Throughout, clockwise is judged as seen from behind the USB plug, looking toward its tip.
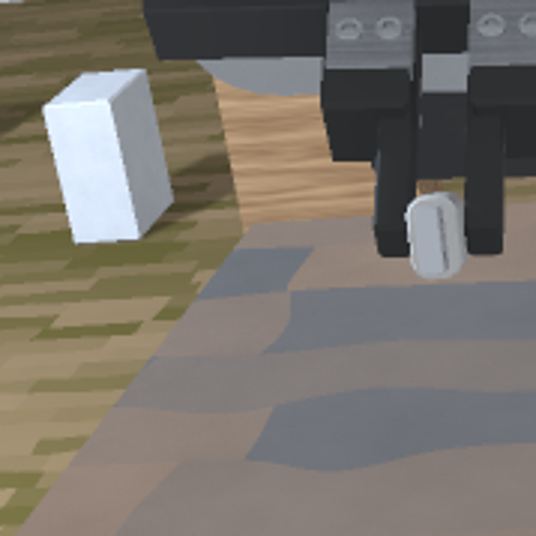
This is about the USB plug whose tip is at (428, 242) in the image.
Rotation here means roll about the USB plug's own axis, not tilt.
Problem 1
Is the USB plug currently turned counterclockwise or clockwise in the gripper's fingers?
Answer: clockwise
